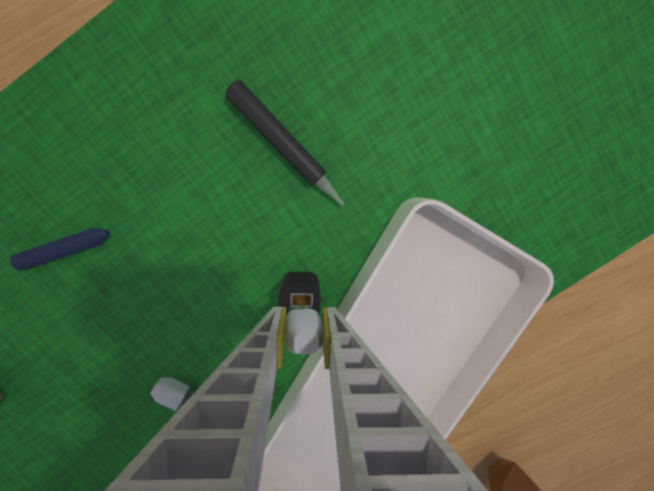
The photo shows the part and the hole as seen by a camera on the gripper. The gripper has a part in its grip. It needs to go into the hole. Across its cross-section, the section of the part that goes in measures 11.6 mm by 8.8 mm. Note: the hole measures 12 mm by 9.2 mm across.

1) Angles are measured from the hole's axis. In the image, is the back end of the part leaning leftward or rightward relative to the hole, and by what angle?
Rightward, 5°

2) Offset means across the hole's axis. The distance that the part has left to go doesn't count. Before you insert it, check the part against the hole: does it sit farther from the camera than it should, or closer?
Closer

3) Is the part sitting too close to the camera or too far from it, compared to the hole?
Too close

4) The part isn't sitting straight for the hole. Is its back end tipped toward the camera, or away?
Toward

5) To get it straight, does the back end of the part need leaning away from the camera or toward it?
Away from the camera

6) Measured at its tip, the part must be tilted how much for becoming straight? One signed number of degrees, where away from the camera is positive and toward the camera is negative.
-4°
